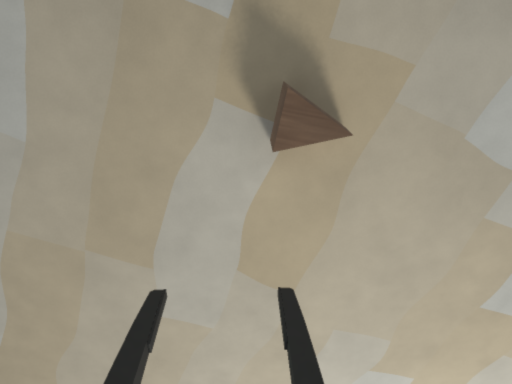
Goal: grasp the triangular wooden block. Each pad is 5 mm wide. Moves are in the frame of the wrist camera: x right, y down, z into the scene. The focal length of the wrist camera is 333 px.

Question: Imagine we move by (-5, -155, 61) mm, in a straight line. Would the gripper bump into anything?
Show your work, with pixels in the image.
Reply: Path of the gripper's tip: (222, 291) to (223, 10)
Height above the table: 109 mm to -15 mm
After 147 mm, a finger hits the table at (265, 30).
Answer: Yes

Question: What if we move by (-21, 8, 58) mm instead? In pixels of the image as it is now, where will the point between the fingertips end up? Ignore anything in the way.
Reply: (197, 276)

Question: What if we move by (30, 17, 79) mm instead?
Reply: (279, 281)

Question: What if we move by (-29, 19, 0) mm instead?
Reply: (155, 335)

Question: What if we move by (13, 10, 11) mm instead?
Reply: (253, 306)
